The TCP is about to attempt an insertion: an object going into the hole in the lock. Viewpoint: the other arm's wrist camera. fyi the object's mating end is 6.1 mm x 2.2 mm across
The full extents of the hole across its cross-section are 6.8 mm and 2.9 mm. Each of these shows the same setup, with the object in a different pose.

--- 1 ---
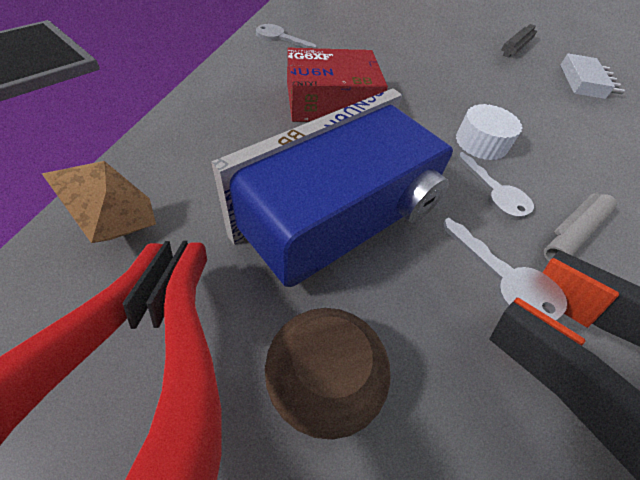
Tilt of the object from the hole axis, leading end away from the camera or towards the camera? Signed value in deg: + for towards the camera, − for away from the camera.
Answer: -5
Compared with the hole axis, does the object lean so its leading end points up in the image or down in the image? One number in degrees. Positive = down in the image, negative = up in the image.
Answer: -2
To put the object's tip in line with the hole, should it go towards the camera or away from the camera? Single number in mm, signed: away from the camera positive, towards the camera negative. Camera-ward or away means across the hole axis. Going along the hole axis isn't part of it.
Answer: 0
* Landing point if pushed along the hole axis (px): (427, 204)
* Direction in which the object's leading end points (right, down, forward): [-0.55, -0.68, 0.49]

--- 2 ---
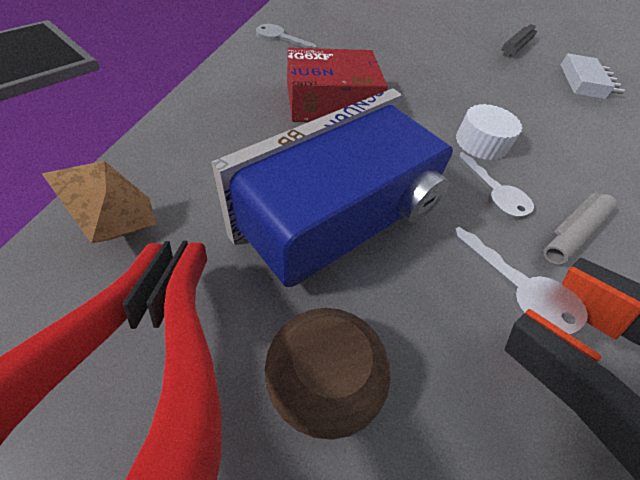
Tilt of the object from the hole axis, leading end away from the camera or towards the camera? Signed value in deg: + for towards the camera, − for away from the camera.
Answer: -8
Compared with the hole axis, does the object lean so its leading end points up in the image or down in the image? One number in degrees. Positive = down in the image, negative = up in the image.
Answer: 0
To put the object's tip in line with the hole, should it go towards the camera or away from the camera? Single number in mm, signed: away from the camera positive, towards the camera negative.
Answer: 1
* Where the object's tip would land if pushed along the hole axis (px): (426, 204)
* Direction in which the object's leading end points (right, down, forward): [-0.54, -0.64, 0.54]

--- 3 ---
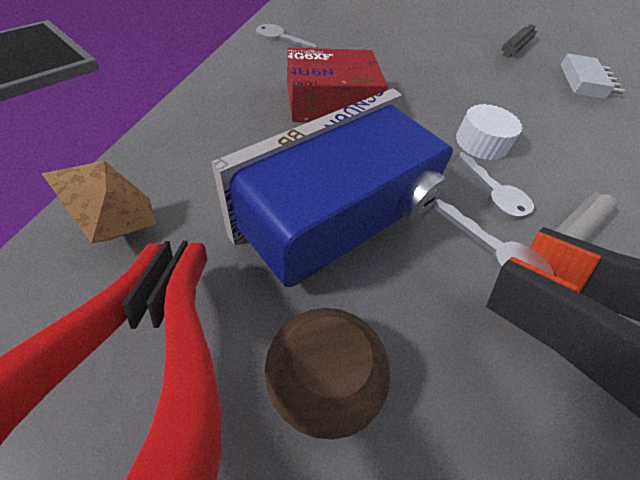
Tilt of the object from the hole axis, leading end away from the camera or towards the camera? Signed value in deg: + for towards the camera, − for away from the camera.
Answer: 0
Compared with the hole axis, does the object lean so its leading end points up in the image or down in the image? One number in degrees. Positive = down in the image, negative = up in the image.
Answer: 2
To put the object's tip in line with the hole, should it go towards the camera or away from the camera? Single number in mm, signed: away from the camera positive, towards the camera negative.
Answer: -3
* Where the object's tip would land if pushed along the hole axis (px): (433, 199)
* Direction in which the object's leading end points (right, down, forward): [-0.64, -0.64, 0.42]

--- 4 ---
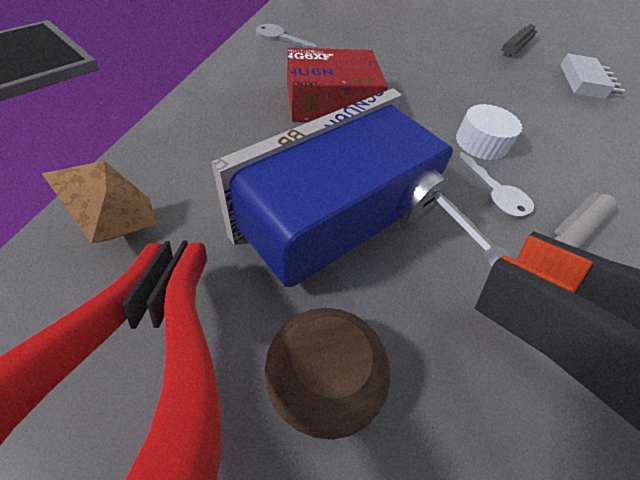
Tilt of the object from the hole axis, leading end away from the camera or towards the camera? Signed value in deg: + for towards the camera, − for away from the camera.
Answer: -7
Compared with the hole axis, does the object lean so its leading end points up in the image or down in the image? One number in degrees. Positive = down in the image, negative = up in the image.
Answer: -6
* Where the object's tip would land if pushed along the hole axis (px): (436, 193)
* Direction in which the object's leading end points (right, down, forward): [-0.49, -0.72, 0.49]

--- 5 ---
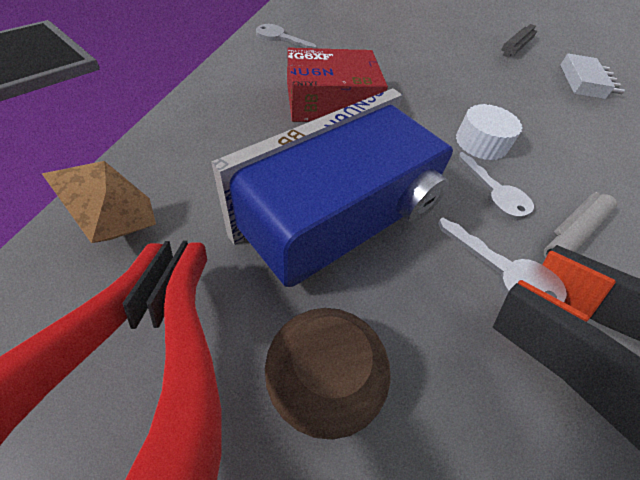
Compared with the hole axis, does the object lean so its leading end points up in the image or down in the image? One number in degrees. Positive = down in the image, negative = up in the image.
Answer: 4
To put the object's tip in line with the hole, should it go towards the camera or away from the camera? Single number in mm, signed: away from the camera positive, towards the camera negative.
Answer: -1
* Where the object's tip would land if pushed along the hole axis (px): (425, 207)
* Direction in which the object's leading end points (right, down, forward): [-0.66, -0.61, 0.44]

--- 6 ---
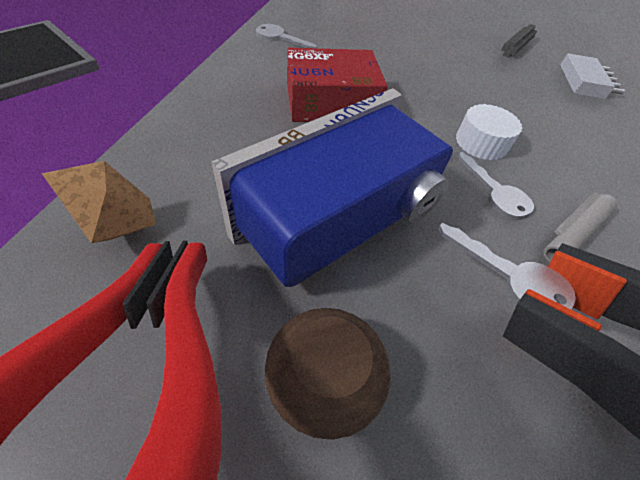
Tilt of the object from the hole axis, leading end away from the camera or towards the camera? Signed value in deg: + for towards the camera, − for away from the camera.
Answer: 3
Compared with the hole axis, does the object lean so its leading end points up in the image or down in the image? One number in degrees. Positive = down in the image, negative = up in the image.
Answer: 7
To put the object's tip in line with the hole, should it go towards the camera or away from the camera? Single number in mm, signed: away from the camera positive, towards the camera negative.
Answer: 3
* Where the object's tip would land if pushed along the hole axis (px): (419, 208)
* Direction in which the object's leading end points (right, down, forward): [-0.71, -0.57, 0.41]

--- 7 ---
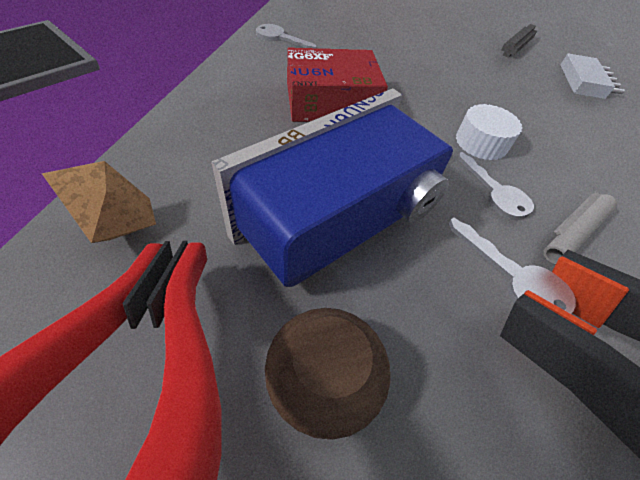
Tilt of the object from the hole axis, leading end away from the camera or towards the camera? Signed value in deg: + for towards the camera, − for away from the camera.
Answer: 0
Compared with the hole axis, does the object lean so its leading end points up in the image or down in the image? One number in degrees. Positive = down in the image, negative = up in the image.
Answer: 0
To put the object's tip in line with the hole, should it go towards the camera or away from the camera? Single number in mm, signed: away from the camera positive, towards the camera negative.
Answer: 0
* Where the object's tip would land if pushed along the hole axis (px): (429, 202)
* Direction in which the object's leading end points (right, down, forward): [-0.62, -0.66, 0.42]

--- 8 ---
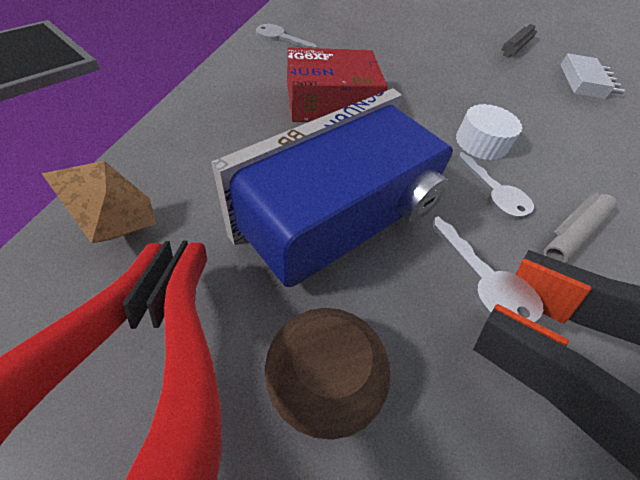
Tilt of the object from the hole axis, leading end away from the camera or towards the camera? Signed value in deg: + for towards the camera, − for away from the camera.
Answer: -12
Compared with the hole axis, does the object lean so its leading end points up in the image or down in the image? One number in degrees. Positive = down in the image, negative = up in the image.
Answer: -7
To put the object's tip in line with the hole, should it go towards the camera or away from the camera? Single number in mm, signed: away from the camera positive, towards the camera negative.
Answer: 0
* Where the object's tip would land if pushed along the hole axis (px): (423, 208)
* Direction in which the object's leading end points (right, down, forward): [-0.43, -0.72, 0.55]
